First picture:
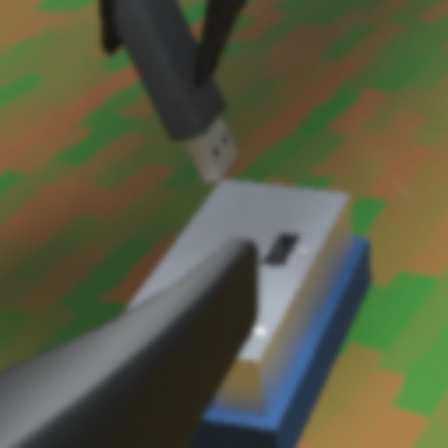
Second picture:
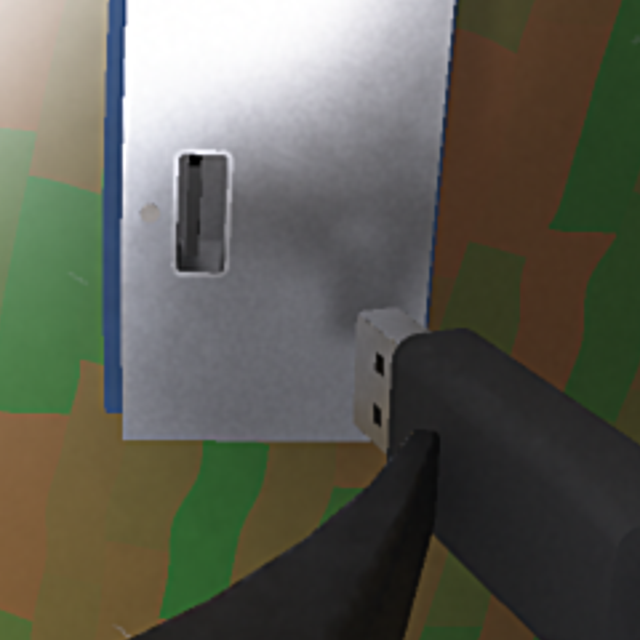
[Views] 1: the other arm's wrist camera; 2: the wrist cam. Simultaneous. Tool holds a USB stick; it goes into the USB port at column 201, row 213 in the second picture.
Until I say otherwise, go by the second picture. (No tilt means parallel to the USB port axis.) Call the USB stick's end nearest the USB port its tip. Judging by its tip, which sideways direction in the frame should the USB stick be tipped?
Right
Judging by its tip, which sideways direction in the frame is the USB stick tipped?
Left
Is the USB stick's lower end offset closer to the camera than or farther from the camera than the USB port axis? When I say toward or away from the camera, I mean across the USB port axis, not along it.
Farther
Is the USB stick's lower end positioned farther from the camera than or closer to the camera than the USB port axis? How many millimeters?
15.3 mm farther
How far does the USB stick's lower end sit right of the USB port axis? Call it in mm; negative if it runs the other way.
14.6
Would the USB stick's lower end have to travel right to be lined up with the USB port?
No
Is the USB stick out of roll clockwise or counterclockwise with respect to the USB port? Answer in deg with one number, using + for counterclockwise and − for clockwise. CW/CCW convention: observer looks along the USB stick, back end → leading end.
2
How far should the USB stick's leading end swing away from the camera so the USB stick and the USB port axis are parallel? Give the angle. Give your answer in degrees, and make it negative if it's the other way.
4
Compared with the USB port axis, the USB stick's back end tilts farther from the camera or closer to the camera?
Farther
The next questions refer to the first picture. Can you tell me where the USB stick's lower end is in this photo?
[221, 168]
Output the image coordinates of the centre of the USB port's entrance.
[281, 249]
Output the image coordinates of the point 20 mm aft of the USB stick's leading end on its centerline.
[184, 92]
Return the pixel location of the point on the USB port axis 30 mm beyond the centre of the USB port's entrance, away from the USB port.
[268, 133]
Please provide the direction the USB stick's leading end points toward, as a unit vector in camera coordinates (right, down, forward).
[0.29, 0.82, 0.49]
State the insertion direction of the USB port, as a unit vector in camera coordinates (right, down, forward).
[-0.01, 0.83, 0.56]
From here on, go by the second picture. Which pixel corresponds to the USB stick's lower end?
[374, 365]
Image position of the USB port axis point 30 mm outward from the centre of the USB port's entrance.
[197, 306]
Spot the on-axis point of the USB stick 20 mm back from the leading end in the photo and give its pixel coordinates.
[473, 447]
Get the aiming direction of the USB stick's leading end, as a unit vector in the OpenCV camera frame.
[-0.51, -0.38, 0.77]
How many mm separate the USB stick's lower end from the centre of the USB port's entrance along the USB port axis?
12.1 mm
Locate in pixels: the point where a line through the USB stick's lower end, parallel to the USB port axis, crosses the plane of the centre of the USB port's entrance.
[360, 324]
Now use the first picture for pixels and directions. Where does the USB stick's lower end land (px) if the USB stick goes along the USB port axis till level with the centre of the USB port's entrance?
[228, 212]
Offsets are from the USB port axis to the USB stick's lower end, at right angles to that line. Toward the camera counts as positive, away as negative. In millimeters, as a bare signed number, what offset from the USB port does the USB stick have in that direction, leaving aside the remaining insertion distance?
-18.1
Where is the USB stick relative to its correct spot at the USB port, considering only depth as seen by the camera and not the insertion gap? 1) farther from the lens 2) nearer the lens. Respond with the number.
1
